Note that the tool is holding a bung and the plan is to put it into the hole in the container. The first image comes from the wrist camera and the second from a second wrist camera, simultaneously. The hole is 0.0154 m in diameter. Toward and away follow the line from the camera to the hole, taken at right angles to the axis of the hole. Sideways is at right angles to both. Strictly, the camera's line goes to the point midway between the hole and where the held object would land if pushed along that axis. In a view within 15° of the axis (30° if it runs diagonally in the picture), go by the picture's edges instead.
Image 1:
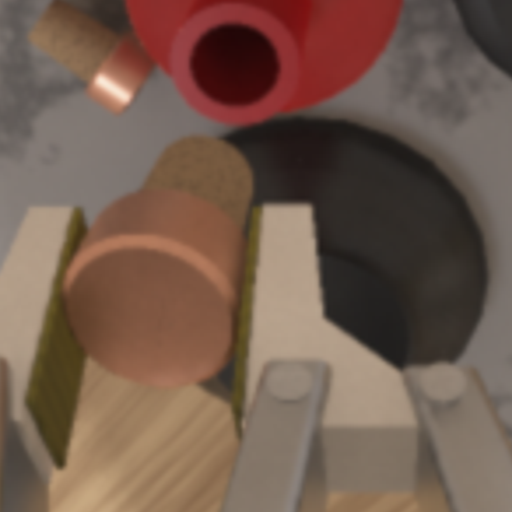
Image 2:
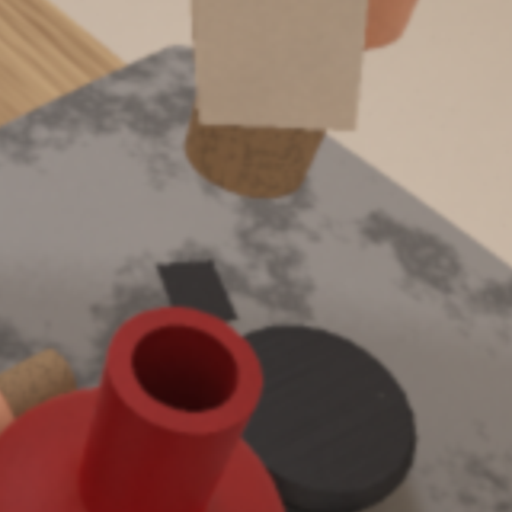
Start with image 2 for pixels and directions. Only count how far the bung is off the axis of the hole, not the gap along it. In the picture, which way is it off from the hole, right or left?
left
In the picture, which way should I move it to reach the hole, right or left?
right
